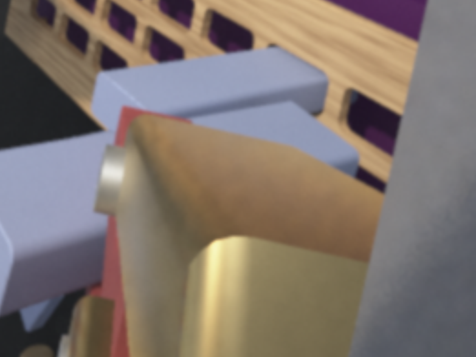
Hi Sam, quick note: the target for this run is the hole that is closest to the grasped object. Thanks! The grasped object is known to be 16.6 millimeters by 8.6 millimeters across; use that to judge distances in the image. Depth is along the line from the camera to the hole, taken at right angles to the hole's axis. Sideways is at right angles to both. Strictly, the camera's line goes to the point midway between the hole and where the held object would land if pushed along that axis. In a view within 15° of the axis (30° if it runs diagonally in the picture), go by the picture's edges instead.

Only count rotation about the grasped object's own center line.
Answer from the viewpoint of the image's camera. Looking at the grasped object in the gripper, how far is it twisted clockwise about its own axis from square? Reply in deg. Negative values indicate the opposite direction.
5
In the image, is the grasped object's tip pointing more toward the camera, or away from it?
Away
